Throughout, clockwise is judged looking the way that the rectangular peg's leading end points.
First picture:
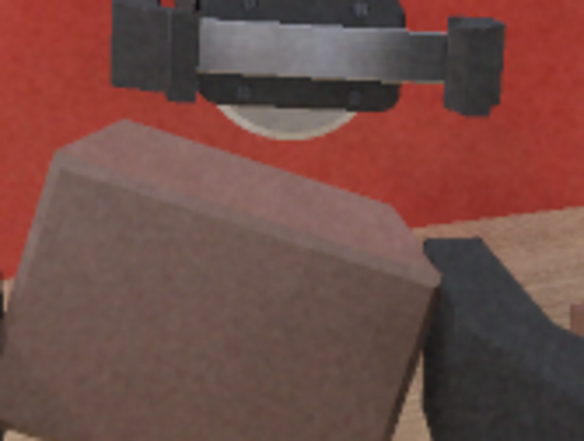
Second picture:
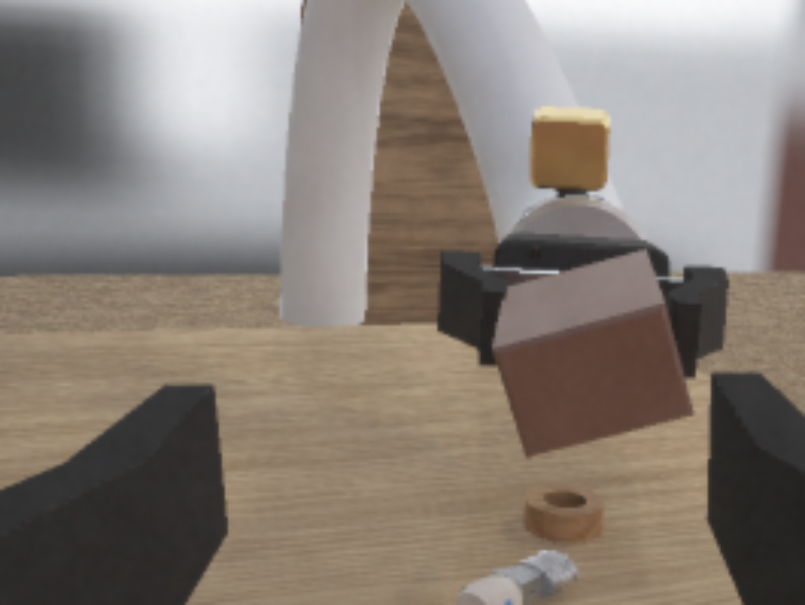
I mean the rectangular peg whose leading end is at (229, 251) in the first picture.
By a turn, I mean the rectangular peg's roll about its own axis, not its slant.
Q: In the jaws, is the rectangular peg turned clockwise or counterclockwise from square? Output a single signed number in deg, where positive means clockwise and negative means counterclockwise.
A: 19
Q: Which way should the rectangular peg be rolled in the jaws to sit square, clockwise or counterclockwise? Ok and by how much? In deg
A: counterclockwise, 19°
